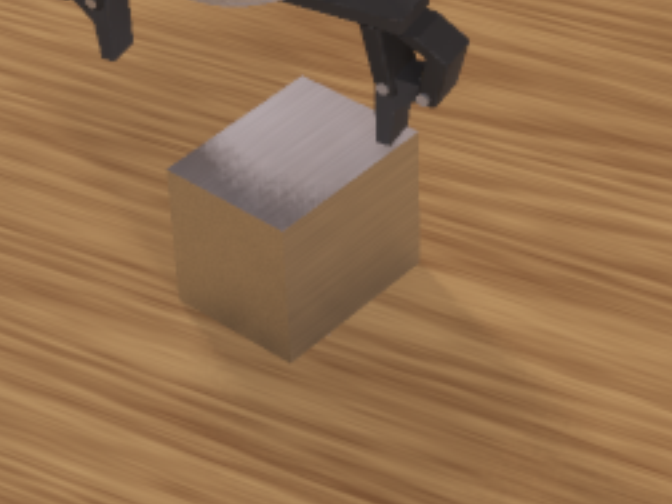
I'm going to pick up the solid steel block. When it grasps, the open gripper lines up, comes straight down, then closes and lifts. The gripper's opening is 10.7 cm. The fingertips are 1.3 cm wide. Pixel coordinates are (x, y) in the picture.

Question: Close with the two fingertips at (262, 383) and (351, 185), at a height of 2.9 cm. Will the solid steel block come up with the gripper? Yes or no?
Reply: No
